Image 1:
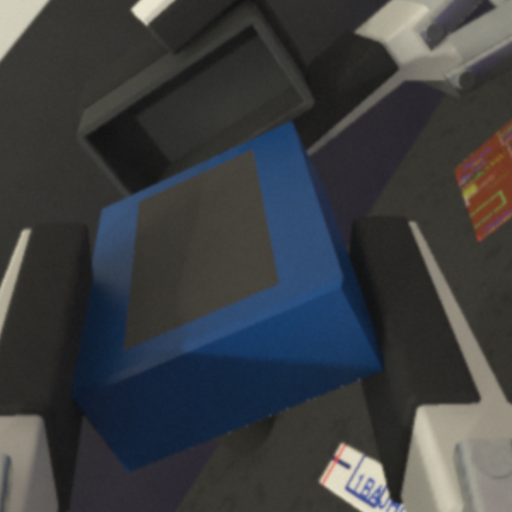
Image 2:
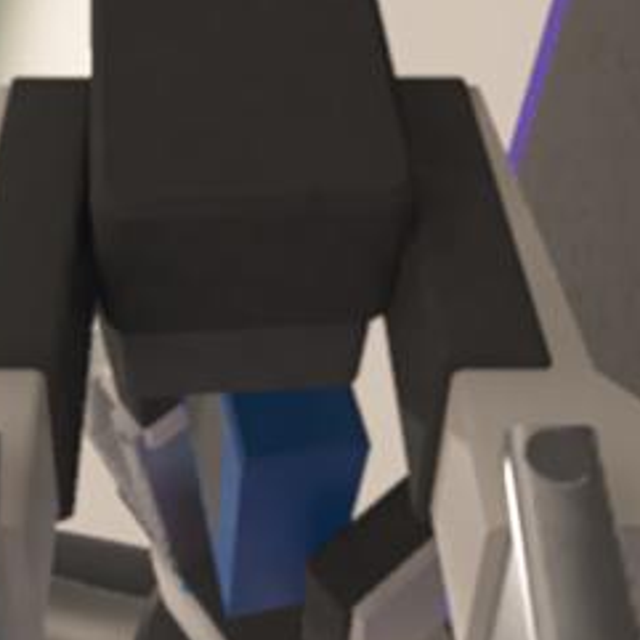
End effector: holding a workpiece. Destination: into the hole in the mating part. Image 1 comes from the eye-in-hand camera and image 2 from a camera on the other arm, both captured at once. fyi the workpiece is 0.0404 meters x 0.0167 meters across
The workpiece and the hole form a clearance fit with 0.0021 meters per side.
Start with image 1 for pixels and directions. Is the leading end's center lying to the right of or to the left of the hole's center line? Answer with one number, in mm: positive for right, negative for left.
3.0

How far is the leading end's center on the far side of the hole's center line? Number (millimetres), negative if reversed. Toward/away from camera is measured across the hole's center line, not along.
5.9

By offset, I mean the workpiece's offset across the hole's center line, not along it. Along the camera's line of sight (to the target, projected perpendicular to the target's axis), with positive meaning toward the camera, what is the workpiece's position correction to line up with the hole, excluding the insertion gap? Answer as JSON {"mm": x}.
{"mm": 5.9}

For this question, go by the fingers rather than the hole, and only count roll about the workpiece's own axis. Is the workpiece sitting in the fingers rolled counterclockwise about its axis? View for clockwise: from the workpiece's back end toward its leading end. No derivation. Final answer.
Yes

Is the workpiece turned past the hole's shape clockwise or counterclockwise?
clockwise

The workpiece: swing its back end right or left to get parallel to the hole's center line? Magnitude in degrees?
0.0 degrees

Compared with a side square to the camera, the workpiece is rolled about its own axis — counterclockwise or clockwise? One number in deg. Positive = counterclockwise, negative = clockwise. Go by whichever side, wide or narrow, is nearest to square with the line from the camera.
22.3
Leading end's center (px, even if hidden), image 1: [214, 198]
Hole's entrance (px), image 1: [194, 120]
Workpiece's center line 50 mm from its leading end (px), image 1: [227, 367]
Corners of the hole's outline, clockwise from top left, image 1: [86, 137], [253, 26], [304, 102], [142, 205]
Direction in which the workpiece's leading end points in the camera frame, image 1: [-0.04, -0.44, 0.90]
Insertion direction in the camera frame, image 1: [-0.04, -0.44, 0.90]
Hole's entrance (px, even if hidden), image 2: [224, 199]
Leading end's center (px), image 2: [268, 311]
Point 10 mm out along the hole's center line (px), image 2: [222, 247]
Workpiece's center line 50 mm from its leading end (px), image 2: [251, 473]
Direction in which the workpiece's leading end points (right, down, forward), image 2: [0.02, -0.69, -0.72]
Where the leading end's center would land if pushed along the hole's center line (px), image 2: [280, 193]
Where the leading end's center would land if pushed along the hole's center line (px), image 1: [209, 143]

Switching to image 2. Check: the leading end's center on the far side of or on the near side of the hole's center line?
Far side
